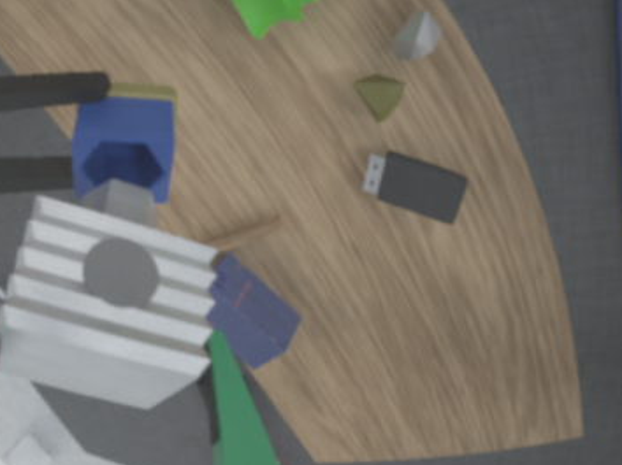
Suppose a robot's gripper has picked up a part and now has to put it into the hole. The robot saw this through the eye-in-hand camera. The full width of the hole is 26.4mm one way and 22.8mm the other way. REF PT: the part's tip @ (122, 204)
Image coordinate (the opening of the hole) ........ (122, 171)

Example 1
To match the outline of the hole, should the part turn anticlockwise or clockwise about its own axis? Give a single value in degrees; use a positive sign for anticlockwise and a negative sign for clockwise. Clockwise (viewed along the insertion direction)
+14
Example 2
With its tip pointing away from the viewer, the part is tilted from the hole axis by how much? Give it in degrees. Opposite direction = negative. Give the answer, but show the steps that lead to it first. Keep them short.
Tip at (122, 204)
50 mm back along its center line: (90, 360)
If it were straight, that would be at (109, 358)
The difference has a component of 4.4 px away from the viewer
At about 1.62 px/mm, that's 4.4 / 1.62 = 2.7 mm
Its rear end leans asin(2.7 / 50) = 3° that way, so its tip points toward the viewer
So: -3
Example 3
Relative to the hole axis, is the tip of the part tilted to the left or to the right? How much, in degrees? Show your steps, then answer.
Tip at (122, 204)
50 mm back along its center line: (90, 360)
If it were straight, that would be at (109, 358)
The difference has a component of 18.6 px to the left
At about 4.12 px/mm, that's 18.6 / 4.12 = 4.5 mm
Its rear end leans asin(4.5 / 50) = 5° that way, so its tip points to the right
So: Right, 5°
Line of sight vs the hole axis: 43°
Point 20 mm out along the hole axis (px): (117, 219)
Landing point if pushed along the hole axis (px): (124, 177)
